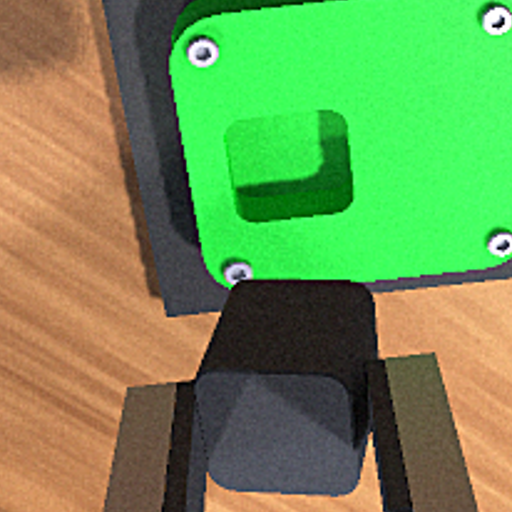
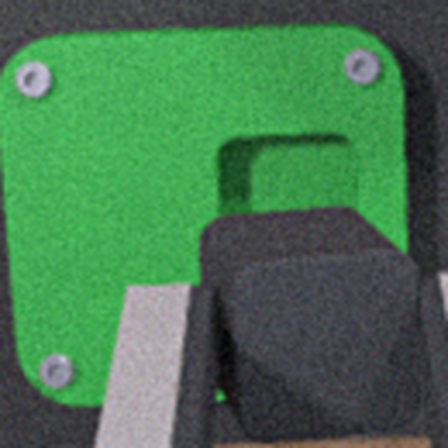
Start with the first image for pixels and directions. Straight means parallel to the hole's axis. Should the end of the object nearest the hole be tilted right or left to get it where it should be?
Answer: left
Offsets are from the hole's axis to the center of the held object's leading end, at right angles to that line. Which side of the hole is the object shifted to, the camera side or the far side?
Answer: The camera side, 1.9 mm.
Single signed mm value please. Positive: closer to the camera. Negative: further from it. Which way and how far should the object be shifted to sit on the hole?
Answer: -1.9
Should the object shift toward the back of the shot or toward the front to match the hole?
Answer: Toward the back
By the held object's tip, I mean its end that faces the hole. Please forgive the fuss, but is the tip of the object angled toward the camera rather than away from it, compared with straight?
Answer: No
